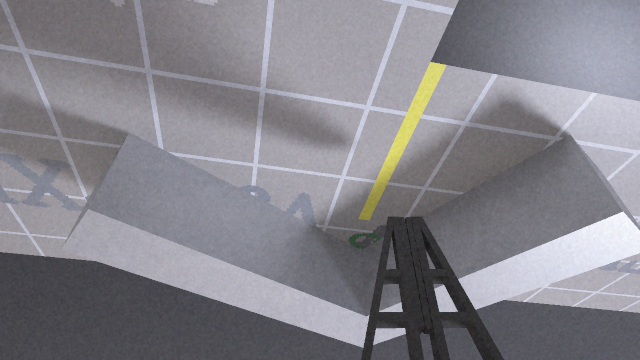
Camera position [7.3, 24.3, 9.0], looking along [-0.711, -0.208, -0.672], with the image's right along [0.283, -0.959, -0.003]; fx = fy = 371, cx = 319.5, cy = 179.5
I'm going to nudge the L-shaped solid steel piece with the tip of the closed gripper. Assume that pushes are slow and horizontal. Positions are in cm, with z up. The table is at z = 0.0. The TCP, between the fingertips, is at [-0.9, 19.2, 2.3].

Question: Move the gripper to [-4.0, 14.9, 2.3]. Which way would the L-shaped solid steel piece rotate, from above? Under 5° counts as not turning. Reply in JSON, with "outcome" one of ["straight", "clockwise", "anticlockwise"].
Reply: {"outcome": "clockwise"}

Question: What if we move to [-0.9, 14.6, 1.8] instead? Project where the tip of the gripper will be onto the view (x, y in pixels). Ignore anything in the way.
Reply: [522, 231]

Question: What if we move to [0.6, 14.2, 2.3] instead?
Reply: [571, 221]

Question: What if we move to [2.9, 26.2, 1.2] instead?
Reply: [179, 27]

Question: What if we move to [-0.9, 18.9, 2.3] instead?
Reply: [411, 221]
